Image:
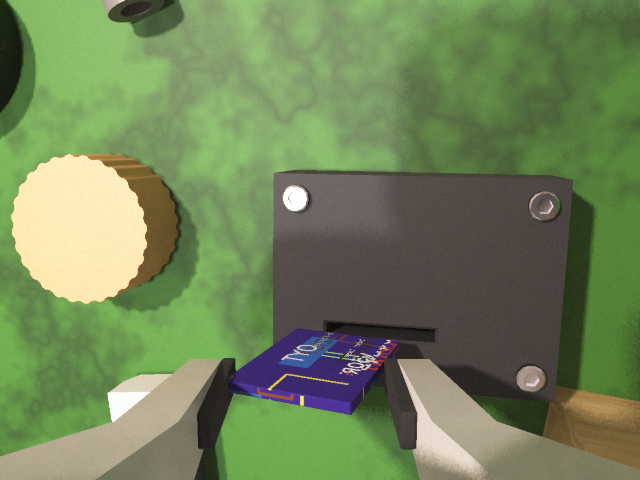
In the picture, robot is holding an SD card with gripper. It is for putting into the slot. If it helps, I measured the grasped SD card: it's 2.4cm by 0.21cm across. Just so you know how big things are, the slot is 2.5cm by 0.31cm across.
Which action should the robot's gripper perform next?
Swing the SD card's rear end 10.7° right and 3.9° to the near side, pivoting on its leading end. Move the SD card 6.4 mm right and 2.1 mm to the near side. Then push it straight in.
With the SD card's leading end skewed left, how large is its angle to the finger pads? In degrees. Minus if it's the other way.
-22.2
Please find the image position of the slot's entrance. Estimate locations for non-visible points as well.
(379, 332)
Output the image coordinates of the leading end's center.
(346, 338)
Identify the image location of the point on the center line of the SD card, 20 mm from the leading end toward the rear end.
(311, 371)
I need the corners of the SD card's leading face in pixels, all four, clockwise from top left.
(297, 327), (399, 341), (399, 350), (297, 336)
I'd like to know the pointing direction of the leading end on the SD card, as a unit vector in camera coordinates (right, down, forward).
[0.38, -0.15, 0.91]
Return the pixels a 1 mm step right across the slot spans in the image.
4.4
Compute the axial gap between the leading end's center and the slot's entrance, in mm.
5.3
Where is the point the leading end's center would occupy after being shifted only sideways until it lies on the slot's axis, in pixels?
(377, 340)
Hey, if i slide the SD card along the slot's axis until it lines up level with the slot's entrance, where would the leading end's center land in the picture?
(350, 331)
